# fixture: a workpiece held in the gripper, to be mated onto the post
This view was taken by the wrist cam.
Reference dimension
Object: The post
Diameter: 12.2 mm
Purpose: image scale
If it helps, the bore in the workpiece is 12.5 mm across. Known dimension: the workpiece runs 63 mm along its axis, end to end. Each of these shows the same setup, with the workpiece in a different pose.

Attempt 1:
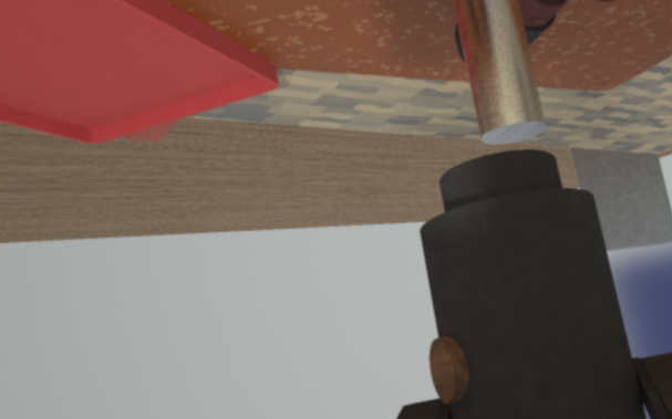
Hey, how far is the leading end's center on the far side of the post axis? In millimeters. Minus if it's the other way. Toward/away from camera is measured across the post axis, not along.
0
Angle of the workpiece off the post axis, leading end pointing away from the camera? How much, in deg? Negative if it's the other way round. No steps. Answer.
3
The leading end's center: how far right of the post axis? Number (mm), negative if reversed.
-4

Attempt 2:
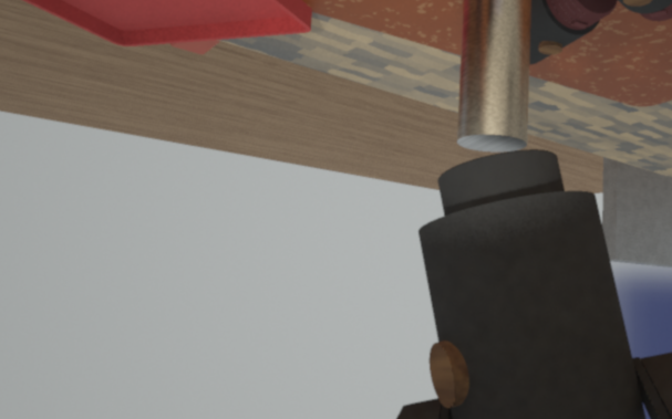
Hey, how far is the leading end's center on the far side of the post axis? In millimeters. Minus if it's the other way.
3
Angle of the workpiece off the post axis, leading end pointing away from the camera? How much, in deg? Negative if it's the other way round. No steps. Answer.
2
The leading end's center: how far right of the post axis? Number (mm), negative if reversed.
1
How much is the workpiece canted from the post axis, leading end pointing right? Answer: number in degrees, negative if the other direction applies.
-13

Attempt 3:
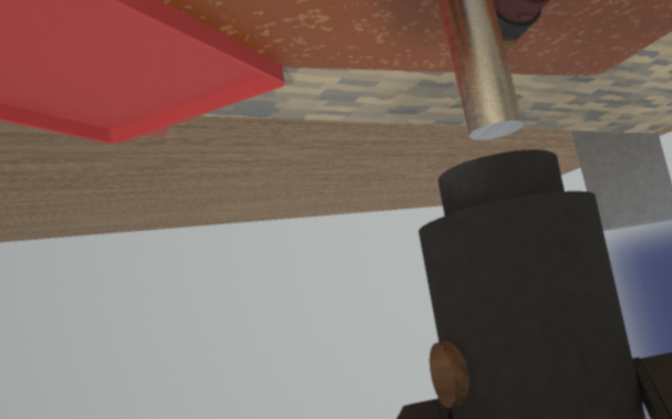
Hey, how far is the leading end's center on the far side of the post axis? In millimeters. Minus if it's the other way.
-23
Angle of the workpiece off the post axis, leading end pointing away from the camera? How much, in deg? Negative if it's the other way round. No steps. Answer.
2
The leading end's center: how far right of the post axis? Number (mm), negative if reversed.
-2
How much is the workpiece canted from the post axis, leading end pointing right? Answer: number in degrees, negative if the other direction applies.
2

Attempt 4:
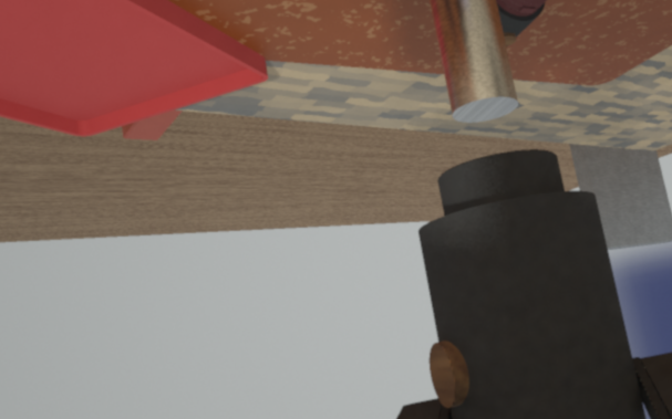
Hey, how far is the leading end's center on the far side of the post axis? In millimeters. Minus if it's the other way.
0
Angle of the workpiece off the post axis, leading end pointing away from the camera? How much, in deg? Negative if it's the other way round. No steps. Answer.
0
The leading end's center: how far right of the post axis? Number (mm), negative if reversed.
0
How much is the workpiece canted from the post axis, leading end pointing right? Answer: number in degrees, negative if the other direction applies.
0

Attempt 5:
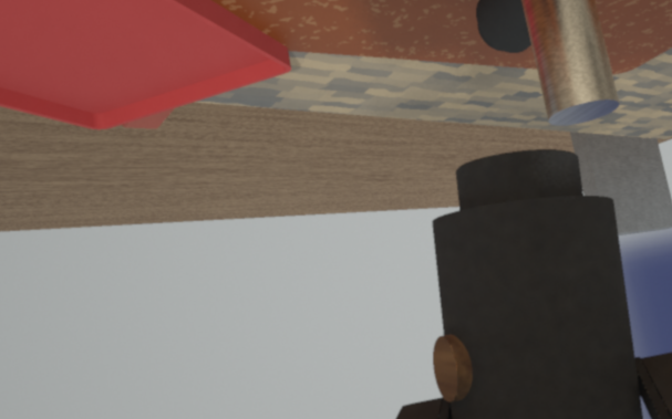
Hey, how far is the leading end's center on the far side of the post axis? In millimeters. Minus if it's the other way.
4
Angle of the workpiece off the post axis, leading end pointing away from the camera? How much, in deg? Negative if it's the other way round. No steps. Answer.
0
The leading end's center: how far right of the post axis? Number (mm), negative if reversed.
-13
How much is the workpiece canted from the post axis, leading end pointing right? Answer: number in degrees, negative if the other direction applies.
5
